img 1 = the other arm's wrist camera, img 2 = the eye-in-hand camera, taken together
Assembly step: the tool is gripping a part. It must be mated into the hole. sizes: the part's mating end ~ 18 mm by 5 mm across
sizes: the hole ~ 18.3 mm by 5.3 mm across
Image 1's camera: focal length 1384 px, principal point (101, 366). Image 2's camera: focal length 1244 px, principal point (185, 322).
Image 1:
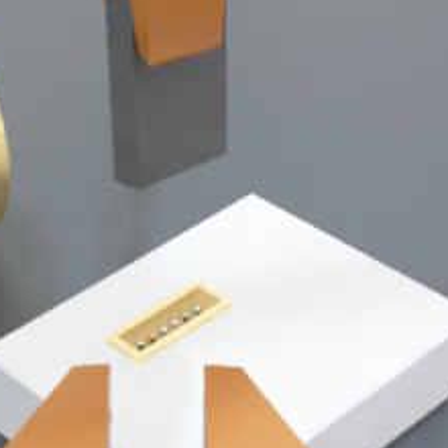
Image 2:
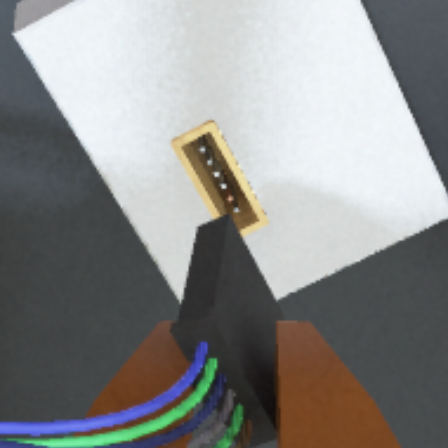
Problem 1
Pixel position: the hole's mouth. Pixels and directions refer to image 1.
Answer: (169, 318)
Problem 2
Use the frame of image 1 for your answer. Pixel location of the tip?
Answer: (171, 168)
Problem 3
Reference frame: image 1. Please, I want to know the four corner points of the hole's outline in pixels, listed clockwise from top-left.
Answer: (116, 336), (198, 286), (222, 300), (139, 352)
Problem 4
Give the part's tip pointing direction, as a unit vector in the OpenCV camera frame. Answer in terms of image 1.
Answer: [0.05, 0.86, 0.50]
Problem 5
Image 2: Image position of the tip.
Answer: (241, 270)
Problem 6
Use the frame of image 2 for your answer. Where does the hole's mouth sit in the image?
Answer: (220, 184)
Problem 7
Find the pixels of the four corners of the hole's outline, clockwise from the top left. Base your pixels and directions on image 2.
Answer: (180, 146), (210, 131), (259, 221), (231, 235)
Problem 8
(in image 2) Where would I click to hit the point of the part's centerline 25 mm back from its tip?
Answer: (228, 365)
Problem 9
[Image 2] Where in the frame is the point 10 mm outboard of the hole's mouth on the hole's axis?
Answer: (227, 212)
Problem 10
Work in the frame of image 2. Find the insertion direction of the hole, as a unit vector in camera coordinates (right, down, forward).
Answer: [-0.08, -0.53, 0.84]
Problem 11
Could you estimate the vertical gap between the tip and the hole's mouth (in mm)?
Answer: 27.8 mm
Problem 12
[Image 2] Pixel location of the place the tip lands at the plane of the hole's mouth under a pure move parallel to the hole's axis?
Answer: (221, 185)
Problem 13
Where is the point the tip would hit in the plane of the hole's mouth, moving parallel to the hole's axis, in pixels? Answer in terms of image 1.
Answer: (169, 318)
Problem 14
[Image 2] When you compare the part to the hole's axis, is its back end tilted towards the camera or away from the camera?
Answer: Towards
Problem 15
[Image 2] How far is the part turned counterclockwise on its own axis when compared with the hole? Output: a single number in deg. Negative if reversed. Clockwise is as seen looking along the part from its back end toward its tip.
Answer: 0
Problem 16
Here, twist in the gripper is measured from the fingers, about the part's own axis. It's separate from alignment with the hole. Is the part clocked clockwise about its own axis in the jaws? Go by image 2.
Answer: No
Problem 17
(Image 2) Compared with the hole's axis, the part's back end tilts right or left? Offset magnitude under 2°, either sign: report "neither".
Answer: Left
